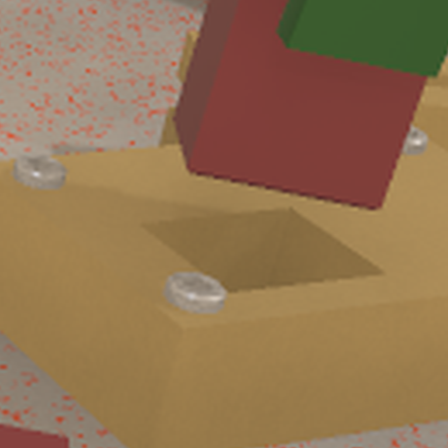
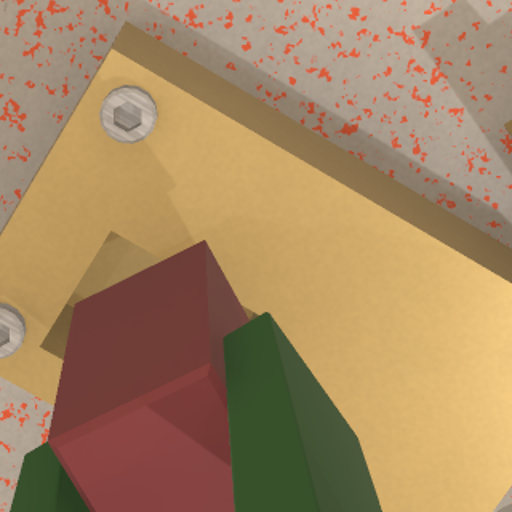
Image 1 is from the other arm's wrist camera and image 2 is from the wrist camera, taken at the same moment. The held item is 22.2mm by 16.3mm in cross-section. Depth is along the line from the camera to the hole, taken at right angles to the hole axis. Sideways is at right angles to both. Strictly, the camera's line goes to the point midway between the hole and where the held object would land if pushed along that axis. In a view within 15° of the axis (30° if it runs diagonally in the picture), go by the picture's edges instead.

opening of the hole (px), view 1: [261, 248]
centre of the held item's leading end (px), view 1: [271, 167]
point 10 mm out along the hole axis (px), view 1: [282, 174]
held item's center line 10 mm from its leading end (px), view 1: [296, 91]
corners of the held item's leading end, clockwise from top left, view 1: [177, 126], [349, 160], [372, 210], [190, 173]
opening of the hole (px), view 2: [158, 336]
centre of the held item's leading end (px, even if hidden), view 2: [186, 350]
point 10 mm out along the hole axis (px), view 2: [153, 373]
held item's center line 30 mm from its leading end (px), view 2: [186, 500]
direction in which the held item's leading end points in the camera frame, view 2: [-0.02, -0.24, 0.97]
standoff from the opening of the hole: 8.9 mm
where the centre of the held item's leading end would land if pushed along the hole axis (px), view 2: [189, 319]
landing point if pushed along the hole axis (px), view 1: [253, 232]

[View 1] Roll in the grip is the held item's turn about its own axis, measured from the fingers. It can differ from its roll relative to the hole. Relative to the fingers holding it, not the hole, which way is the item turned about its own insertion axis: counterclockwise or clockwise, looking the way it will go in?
Clockwise

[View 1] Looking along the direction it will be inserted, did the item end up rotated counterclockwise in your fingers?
No

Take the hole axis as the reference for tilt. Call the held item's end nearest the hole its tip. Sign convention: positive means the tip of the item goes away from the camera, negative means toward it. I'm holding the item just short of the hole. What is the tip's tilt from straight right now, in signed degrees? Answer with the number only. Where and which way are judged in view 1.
-2

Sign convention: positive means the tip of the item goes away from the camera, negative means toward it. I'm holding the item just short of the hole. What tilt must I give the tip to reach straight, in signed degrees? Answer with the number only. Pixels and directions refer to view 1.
2

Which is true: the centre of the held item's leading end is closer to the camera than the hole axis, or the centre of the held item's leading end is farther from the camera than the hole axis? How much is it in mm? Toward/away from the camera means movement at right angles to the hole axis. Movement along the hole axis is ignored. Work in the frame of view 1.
farther, 4.1 mm

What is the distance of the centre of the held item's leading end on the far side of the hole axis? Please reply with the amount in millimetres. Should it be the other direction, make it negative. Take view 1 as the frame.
4.1

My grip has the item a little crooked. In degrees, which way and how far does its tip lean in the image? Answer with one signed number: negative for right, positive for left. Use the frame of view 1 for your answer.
2°

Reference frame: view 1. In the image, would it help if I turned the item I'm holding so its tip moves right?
Yes

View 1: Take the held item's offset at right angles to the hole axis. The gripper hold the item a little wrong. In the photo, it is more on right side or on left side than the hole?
Left side

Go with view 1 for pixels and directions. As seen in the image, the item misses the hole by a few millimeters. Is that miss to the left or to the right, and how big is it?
To the left, 1.4 mm

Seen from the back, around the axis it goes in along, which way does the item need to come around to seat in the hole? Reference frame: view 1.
Counterclockwise

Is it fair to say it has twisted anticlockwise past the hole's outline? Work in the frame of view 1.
No
